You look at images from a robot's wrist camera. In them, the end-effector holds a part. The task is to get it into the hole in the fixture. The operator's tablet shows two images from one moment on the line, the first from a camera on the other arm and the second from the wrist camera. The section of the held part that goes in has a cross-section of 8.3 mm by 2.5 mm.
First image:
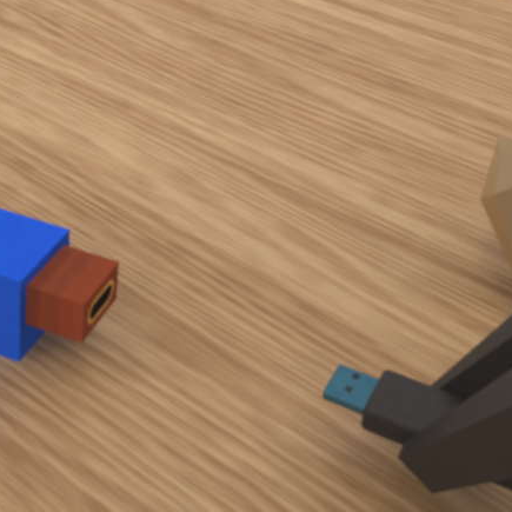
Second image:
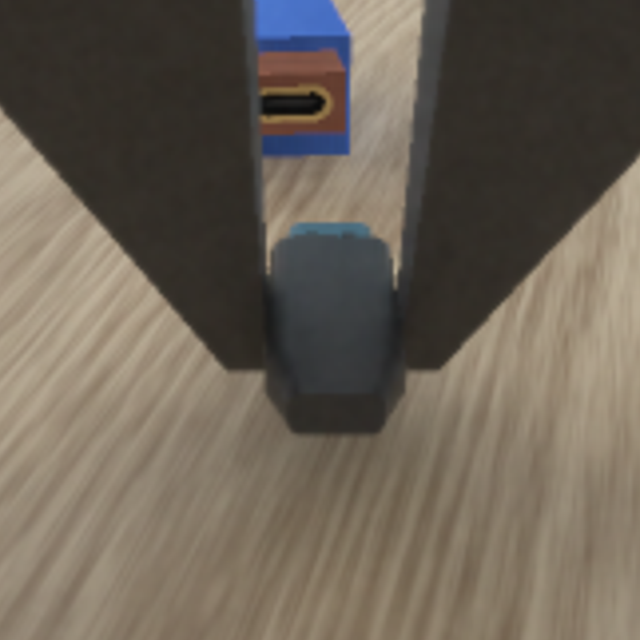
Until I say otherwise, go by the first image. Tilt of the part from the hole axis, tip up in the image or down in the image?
Up

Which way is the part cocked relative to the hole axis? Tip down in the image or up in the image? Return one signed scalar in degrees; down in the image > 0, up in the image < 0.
-3.8

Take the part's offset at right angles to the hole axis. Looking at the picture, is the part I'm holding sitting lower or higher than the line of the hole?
lower

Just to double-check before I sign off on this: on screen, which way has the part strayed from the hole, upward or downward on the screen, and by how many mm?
Downward, 0.7 mm

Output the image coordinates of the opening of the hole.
[100, 301]

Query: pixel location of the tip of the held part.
[331, 380]

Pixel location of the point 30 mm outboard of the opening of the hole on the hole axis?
[265, 355]

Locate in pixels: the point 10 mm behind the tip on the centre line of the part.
[391, 404]

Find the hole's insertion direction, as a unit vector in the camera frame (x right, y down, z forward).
[-0.91, -0.25, 0.32]

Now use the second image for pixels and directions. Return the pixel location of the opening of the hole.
[290, 104]

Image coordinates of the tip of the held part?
[330, 233]

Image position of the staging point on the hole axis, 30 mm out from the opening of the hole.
[317, 185]

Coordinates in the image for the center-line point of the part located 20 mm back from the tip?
[333, 321]

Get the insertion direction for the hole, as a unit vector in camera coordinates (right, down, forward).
[-0.11, -0.66, 0.75]

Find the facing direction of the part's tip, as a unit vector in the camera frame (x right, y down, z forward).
[0.00, -0.66, 0.75]

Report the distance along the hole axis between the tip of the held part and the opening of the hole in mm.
41.2 mm

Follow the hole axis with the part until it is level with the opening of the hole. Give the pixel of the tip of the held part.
[291, 110]

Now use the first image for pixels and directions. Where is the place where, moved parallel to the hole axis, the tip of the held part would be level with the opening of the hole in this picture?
[100, 305]

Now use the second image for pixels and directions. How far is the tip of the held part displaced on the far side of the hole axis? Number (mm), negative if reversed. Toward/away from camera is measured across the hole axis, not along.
0.9

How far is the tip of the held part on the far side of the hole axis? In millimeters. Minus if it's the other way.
0.9
